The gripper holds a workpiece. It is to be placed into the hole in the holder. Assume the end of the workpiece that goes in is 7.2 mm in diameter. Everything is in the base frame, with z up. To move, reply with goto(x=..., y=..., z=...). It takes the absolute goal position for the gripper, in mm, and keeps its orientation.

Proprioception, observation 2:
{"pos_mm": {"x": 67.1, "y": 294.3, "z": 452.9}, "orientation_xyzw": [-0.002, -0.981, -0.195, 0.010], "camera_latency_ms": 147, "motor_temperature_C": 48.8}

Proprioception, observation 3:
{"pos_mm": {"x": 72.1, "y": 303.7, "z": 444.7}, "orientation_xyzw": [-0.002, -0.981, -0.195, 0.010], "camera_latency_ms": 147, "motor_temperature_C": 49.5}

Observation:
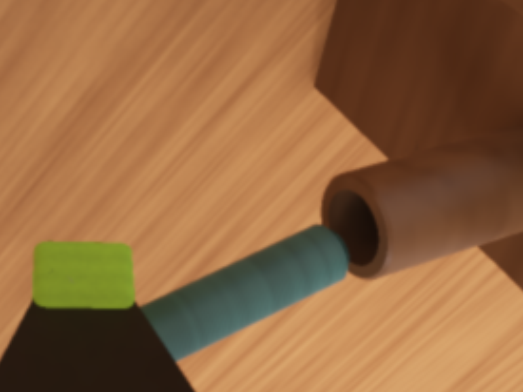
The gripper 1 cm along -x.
goto(x=62.1, y=303.7, z=444.7)
